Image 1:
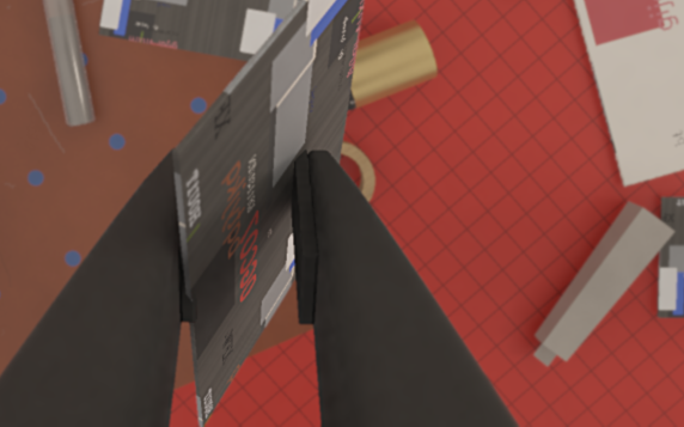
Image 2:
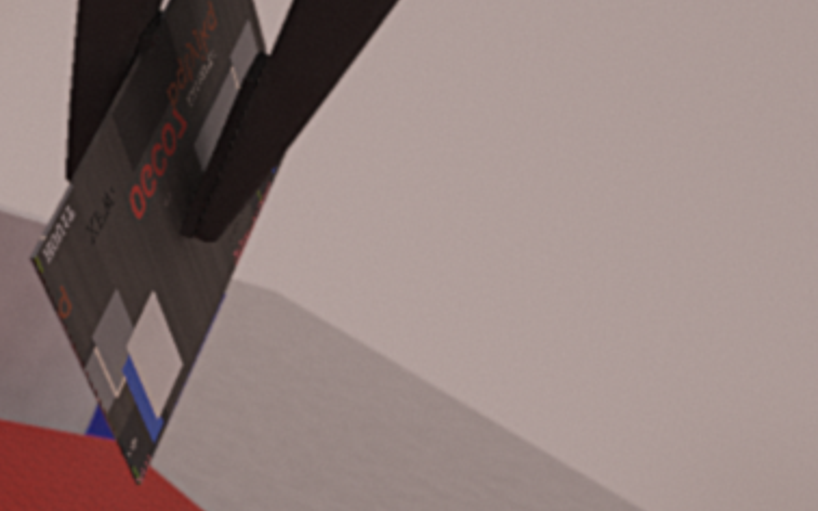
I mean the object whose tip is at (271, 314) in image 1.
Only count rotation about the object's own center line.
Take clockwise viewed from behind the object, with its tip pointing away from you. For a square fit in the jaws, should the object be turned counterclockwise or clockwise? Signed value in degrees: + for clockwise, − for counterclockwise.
-30
